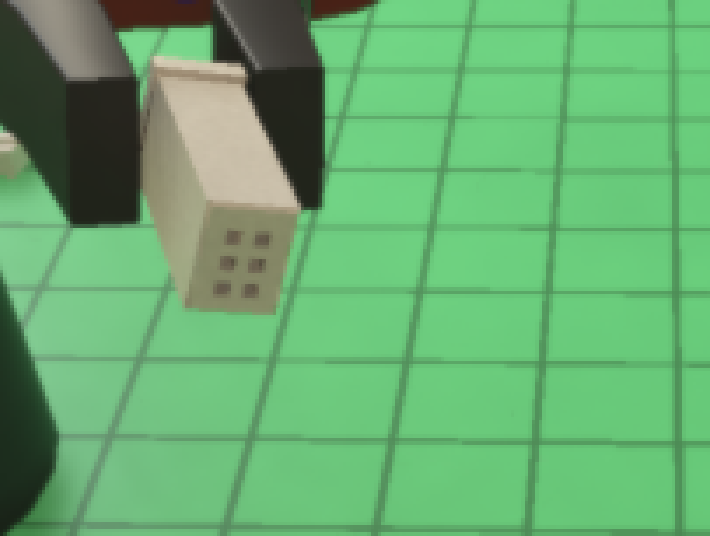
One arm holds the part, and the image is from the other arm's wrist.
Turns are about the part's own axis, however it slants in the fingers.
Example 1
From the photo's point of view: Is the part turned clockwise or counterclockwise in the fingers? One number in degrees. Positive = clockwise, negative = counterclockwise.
10
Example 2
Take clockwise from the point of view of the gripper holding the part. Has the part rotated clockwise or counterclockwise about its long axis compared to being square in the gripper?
counterclockwise
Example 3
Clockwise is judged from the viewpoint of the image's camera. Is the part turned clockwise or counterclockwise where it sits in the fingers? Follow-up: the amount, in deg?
clockwise, 10 degrees
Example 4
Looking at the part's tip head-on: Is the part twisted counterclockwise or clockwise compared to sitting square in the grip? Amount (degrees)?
clockwise, 10 degrees
